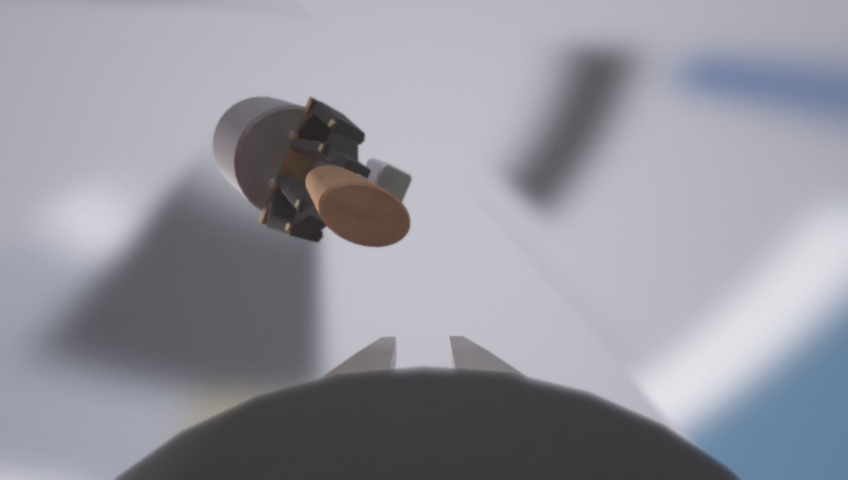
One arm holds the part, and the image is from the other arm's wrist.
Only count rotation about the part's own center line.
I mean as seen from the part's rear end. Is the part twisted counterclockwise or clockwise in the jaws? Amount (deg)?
Clockwise, 3°

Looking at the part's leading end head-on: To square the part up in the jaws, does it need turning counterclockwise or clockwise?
Clockwise
